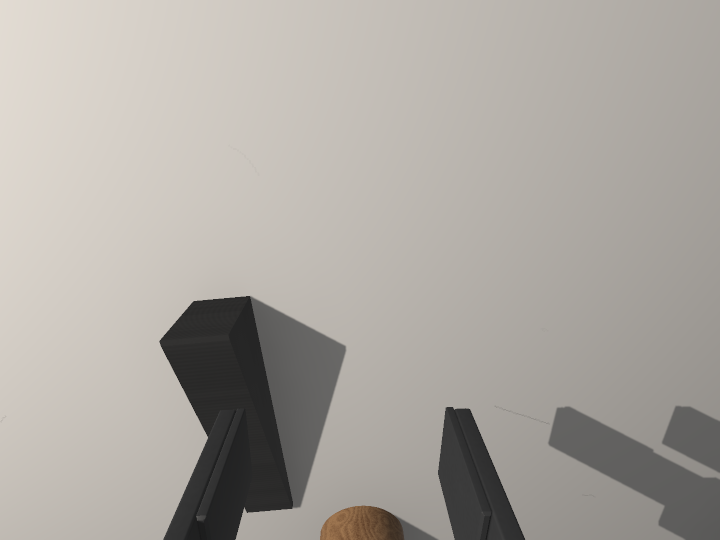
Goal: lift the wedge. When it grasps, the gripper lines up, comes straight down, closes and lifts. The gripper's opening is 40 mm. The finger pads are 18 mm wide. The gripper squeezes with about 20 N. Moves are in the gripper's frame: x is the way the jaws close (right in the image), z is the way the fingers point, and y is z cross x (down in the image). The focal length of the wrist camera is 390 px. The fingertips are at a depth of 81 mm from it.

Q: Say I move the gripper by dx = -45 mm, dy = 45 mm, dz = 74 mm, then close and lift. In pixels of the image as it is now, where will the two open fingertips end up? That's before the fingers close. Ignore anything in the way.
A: (191, 390) and (286, 389)

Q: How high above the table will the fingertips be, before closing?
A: 6 mm

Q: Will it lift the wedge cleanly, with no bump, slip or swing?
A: Yes.
